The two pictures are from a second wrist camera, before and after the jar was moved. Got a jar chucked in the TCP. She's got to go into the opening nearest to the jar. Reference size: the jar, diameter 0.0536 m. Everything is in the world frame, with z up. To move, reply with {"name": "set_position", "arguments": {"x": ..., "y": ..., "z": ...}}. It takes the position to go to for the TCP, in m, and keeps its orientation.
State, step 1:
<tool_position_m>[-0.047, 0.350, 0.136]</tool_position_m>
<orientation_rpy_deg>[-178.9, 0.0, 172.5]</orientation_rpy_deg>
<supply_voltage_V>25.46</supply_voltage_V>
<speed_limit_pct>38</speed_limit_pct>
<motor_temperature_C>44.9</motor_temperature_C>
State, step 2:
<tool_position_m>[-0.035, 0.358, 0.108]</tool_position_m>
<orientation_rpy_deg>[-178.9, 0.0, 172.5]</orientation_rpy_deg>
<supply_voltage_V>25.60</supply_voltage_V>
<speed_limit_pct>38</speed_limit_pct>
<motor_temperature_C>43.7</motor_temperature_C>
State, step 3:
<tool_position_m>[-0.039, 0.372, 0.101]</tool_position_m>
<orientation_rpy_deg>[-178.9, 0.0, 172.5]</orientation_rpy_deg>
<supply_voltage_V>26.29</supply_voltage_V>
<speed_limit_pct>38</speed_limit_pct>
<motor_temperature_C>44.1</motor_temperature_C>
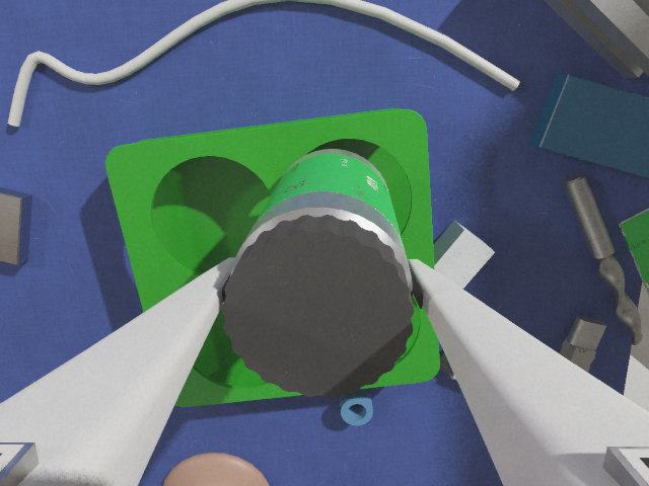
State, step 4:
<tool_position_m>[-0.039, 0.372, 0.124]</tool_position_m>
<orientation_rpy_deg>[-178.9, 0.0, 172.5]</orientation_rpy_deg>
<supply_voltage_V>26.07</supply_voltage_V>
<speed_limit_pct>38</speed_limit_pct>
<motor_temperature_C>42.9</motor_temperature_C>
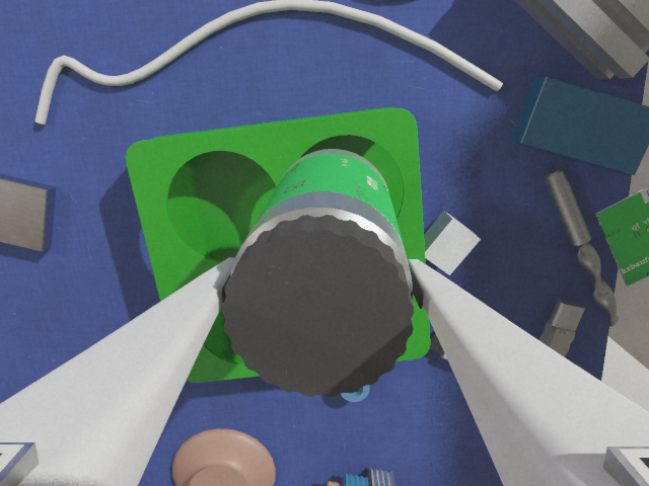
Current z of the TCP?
0.124
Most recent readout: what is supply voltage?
26.07 V
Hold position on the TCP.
{"name": "set_position", "arguments": {"x": -0.039, "y": 0.372, "z": 0.124}}
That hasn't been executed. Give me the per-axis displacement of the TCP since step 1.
[0.008, 0.022, -0.012]
